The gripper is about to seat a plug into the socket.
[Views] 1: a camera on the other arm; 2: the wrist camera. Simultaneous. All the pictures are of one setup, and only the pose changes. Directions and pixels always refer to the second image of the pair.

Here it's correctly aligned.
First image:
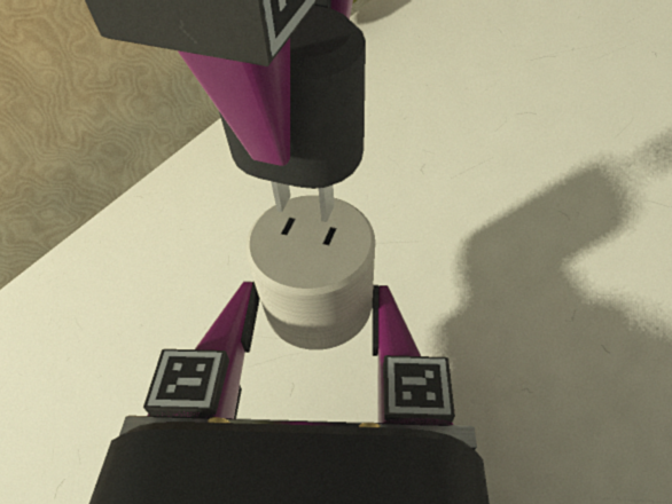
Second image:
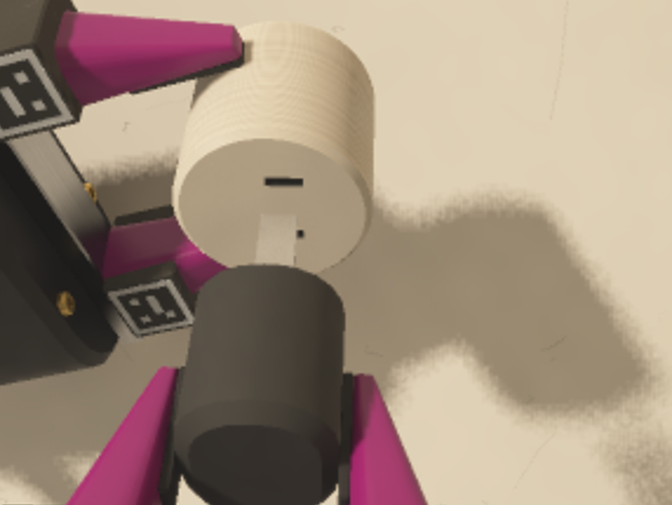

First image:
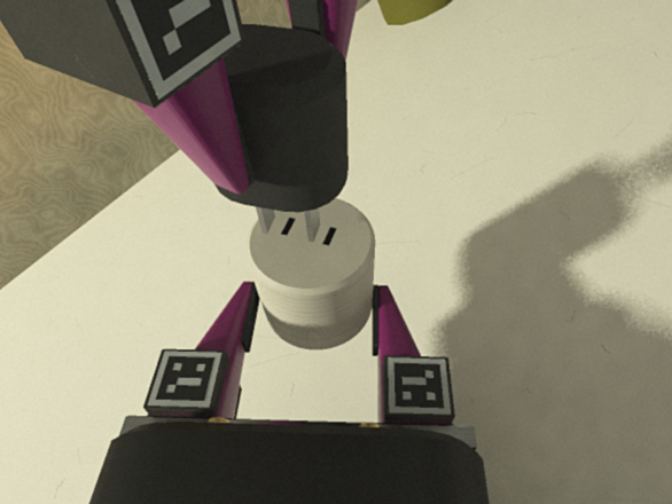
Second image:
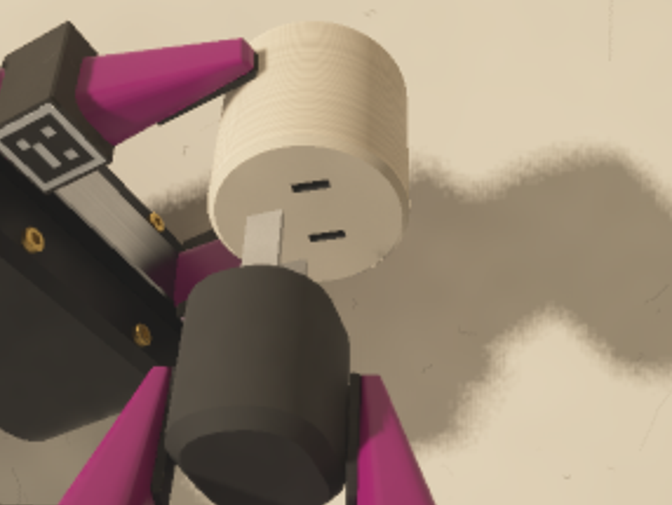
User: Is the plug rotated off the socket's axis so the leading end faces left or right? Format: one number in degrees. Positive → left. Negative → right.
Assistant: 0

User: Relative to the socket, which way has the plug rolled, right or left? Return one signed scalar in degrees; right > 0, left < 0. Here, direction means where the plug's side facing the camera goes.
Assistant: -4

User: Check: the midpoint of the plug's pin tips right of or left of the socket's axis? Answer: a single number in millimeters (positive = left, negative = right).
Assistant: 6.9

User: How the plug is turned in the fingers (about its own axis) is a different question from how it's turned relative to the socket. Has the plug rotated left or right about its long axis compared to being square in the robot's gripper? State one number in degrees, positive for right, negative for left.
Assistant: -17

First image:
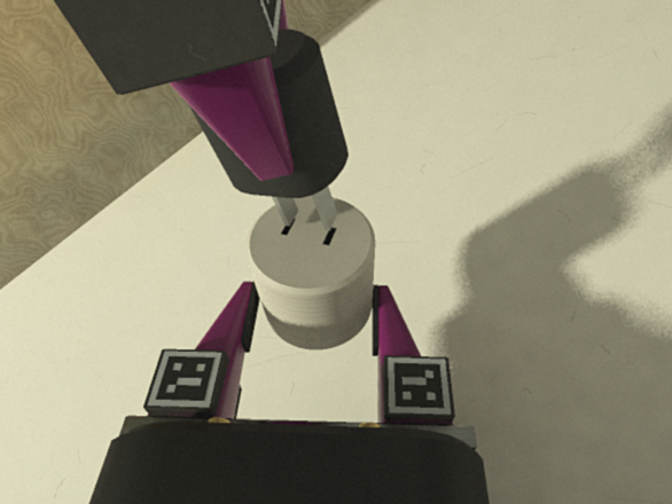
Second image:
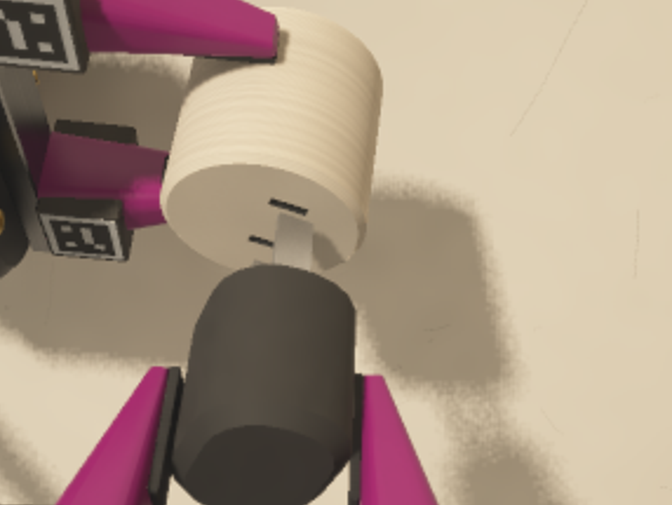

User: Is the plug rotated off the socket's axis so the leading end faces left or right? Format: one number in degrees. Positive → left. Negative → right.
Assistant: 2

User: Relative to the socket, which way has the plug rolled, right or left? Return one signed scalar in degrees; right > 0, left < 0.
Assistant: 2

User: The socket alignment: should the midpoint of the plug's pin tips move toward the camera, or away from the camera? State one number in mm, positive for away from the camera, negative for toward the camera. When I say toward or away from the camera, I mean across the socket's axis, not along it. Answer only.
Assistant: -0.9

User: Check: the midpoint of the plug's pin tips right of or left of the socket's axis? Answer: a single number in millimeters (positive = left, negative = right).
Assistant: -1.4

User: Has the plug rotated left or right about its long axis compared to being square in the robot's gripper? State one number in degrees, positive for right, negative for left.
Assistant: 24

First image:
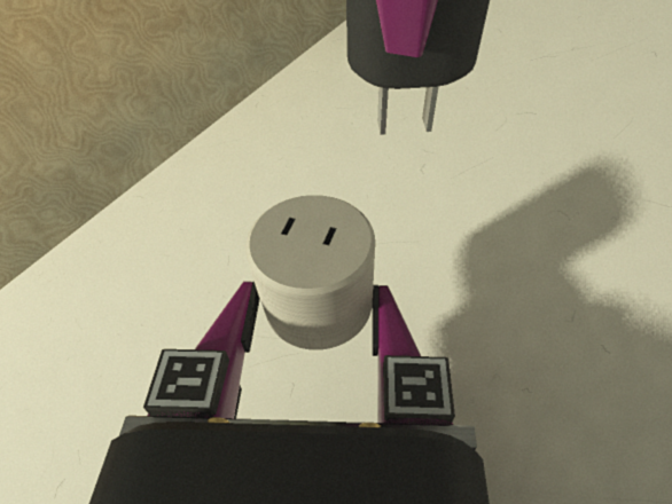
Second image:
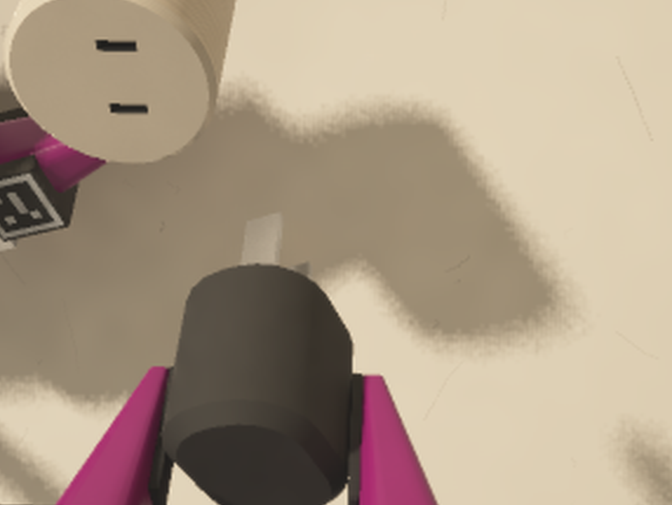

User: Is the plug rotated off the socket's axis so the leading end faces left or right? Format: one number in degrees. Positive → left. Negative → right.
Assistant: 0

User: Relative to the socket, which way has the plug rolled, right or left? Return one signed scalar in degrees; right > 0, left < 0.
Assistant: -23

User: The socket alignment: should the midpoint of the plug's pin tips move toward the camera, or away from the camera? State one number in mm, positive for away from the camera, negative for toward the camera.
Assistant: -11.9

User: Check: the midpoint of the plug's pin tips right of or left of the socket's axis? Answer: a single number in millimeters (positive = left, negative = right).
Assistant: -32.2

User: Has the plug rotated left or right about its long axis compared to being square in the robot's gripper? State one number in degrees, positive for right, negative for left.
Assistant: -23

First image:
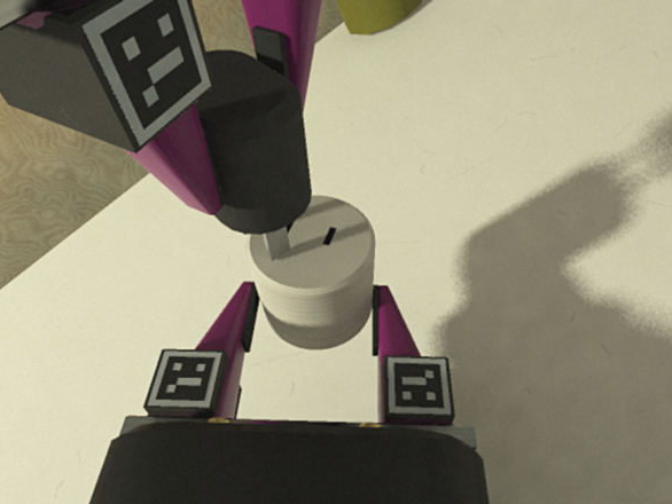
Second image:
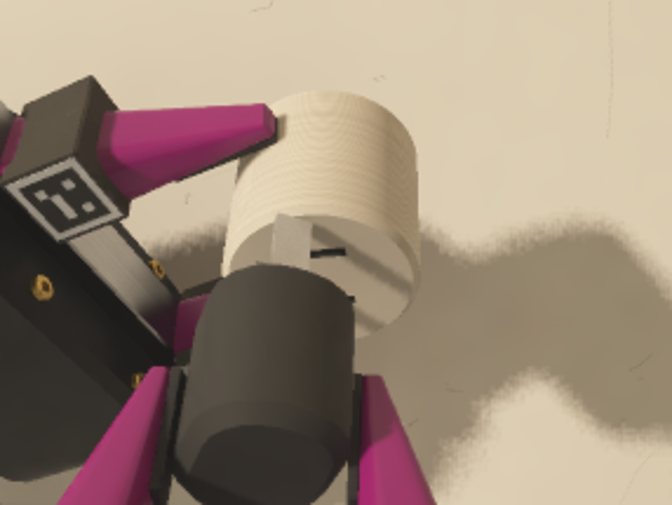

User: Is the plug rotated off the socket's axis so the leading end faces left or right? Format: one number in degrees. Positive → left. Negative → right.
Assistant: 0

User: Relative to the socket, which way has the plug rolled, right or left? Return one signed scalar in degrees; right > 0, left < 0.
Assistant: 30

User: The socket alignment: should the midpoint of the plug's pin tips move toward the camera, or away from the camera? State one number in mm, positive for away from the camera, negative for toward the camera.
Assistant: 8.0

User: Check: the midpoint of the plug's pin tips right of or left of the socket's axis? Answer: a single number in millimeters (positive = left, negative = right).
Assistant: 9.5

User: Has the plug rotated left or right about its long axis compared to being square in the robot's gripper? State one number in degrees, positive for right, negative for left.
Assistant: 20
